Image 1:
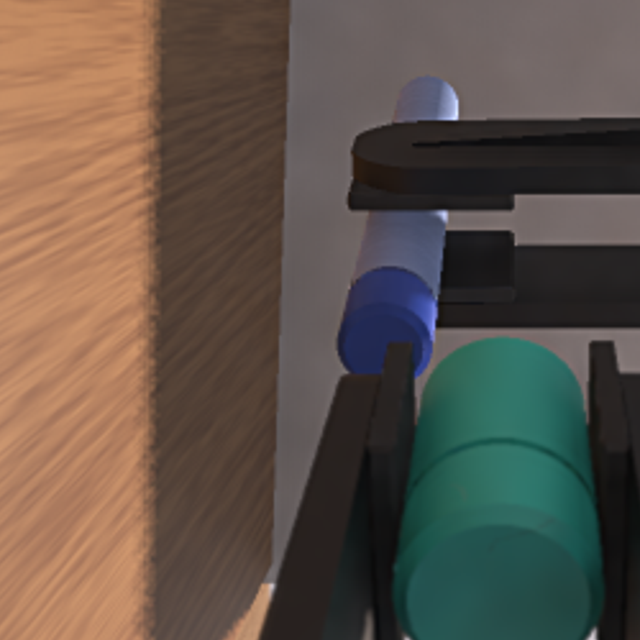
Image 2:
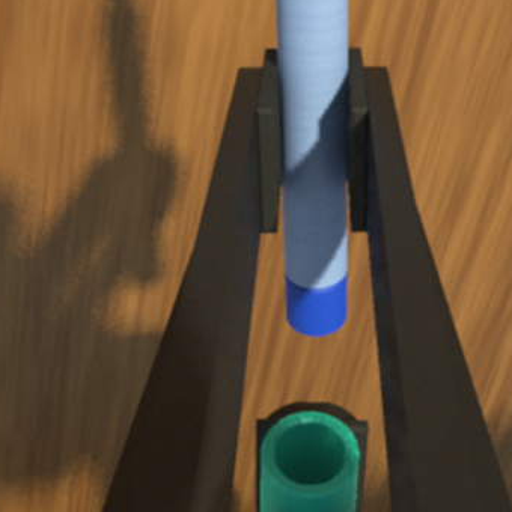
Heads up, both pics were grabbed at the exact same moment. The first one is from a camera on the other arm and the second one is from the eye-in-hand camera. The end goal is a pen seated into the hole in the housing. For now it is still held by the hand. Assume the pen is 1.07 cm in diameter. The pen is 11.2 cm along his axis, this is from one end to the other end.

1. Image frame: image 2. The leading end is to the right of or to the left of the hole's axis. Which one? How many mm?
0.2 mm right

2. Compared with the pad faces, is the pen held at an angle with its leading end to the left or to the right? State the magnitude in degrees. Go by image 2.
0°

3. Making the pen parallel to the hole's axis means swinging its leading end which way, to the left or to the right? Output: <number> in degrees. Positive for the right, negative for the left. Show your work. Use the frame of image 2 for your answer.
Leading end at [316, 318]
50 mm back along its center line: [312, 60]
If it were straight, that would be at [327, 62]
The difference has a component of 14.6 px to the left
At about 6.57 px/mm, that's 14.6 / 6.57 = 2.2 mm
Its tail end leans asin(2.2 / 50) = 3° that way, so its leading end points to the right
Final answer: -3

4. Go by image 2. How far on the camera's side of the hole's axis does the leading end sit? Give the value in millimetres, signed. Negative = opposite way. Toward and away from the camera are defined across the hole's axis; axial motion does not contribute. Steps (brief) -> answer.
Image 2: leading end at [316, 318], hole at [310, 450]
Image 1: leading end at [383, 349], hole at [502, 410]
Let g be the gap along the axis, d the offset away from image 2's camera, and s the offset to the right in image 2
s ≈ 0.2 mm
In image 2 it looks 20.6 mm out along the axis: 0.63 g + 0.77 d = 20.6
In image 1 it looks -13.3 mm across the axis (right is positive): -1.0 d + 0.05 s = -13.3
Solving: g = 16.4 mm, d = 13.3 mm
Final answer: -13.3
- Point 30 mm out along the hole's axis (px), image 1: [504, 298]
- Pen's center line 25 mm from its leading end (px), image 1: [399, 262]
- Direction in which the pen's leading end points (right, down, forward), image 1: [0.04, 0.42, -0.91]
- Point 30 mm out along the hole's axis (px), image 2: [315, 311]
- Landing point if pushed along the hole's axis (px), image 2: [313, 387]
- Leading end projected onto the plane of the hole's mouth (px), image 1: [369, 416]

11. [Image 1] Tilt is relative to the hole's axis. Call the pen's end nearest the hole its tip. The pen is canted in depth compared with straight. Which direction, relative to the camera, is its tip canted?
Away from the camera
